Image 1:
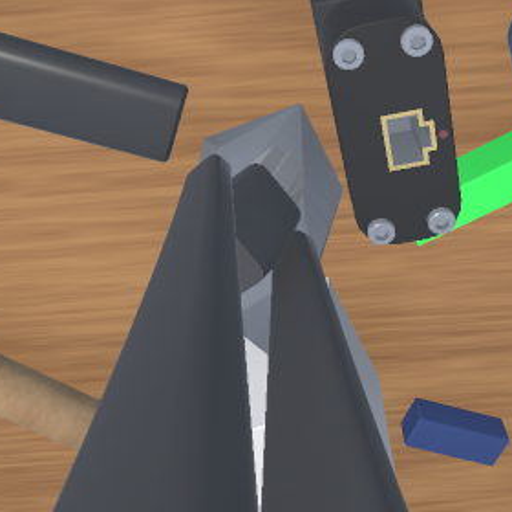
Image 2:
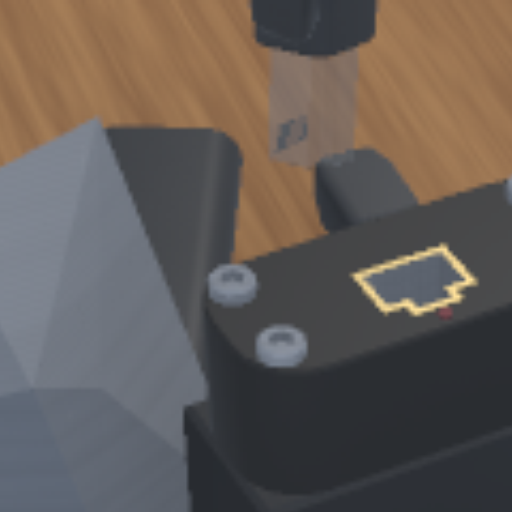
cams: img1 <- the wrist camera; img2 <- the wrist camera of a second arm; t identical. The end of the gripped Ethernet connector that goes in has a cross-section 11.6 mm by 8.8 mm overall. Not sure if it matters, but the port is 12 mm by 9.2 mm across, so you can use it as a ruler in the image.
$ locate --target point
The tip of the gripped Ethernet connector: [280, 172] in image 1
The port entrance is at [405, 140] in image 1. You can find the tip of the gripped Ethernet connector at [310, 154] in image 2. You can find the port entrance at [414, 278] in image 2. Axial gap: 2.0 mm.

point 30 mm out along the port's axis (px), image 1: [436, 222]
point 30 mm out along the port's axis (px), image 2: [420, 71]
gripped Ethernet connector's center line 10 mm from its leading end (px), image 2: [313, 79]
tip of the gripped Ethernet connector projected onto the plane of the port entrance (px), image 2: [311, 167]
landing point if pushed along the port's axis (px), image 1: [280, 167]

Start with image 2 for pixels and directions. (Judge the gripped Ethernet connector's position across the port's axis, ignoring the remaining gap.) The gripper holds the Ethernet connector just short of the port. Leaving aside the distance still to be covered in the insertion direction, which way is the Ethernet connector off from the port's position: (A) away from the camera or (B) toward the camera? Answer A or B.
A

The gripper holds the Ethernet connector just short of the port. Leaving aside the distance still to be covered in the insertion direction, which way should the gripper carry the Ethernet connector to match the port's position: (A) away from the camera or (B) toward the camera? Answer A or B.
B

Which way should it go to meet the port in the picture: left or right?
Right

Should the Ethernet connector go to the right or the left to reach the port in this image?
The right

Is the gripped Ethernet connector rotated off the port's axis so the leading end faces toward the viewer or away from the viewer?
toward

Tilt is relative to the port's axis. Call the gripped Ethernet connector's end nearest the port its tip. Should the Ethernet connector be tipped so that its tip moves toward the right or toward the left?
Its tip should move toward the right.

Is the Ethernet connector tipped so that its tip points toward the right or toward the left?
Its tip points toward the left.

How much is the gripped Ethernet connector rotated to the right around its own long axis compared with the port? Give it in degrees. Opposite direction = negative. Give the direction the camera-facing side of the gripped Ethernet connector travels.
30
